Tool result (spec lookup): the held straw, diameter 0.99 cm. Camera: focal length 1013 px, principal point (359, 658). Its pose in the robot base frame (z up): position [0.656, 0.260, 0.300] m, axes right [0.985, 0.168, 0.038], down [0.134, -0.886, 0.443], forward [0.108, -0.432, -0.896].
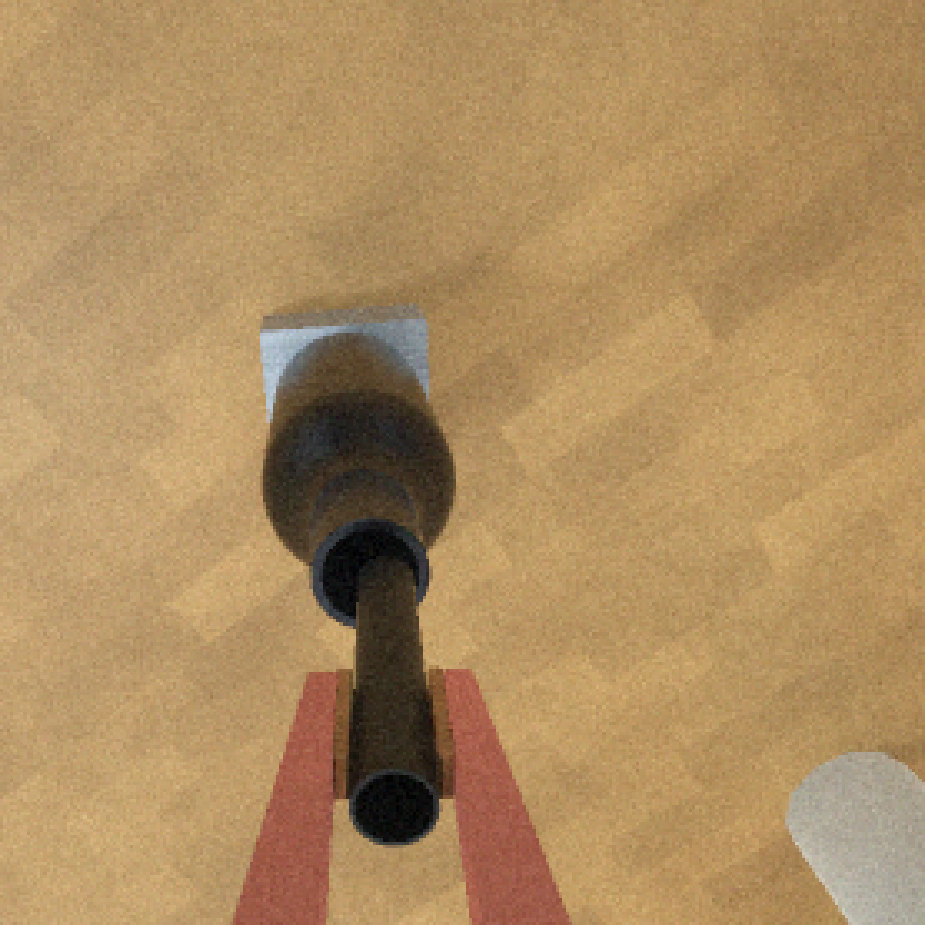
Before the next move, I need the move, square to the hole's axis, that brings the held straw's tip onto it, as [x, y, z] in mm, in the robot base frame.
[-2.5, -0.6, 0.0]
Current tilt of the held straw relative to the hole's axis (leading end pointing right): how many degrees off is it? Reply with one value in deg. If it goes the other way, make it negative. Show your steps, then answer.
Leading end at (386, 583)
50 mm back along its center line: (391, 714)
If it were straight, that would be at (409, 728)
The difference has a component of 16.6 px left
At about 7.76 px/mm, that's 16.6 / 7.76 = 2.1 mm
Its back end leans asin(2.1 / 50) = 2° that way, so its leading end points right
=> 2
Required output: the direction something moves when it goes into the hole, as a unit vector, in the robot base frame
[0.00, 0.00, -1.00]
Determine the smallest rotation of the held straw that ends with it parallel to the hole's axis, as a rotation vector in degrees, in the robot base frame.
[2, 3, 0]
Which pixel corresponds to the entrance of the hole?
(370, 576)
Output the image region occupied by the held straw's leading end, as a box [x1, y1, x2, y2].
[357, 556, 414, 609]
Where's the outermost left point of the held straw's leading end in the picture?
(357, 586)
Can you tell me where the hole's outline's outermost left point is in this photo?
(321, 583)
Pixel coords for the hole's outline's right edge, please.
(419, 569)
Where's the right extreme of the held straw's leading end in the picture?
(414, 579)
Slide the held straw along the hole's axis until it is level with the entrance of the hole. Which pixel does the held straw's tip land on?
(384, 575)
